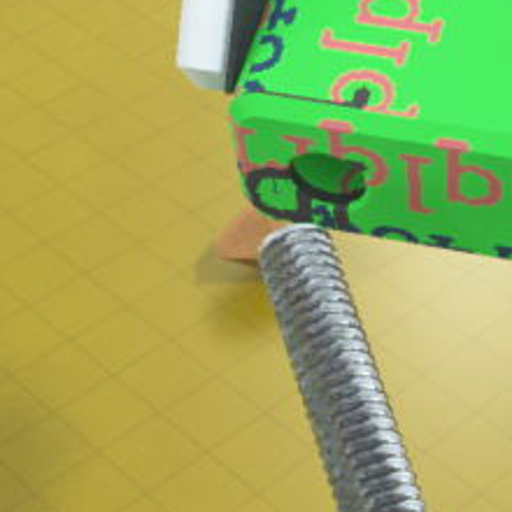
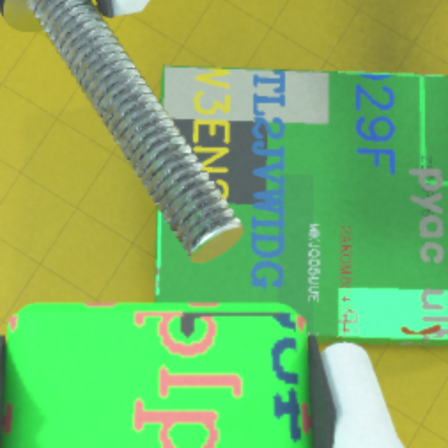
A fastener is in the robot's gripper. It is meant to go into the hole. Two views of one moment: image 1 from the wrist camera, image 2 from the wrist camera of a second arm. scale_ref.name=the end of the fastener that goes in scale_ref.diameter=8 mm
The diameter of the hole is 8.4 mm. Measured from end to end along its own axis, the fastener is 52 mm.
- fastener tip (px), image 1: (293, 246)
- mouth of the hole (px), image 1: (326, 182)
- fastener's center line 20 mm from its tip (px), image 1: (349, 412)
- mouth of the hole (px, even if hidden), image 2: (214, 327)
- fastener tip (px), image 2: (218, 245)
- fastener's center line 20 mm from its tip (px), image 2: (138, 123)
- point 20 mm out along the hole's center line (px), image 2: (210, 178)
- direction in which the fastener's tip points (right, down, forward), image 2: [0.50, 0.79, -0.36]
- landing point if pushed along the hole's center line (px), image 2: (220, 322)
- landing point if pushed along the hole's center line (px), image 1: (318, 169)

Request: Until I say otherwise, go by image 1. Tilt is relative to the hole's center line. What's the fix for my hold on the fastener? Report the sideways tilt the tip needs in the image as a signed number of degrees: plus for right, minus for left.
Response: 29°

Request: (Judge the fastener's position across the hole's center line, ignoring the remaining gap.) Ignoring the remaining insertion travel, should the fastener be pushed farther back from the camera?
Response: Yes.

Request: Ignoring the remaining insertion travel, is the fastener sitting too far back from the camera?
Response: No.

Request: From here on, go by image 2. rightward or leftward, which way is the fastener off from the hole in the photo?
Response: rightward

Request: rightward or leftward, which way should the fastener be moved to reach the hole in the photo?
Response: leftward
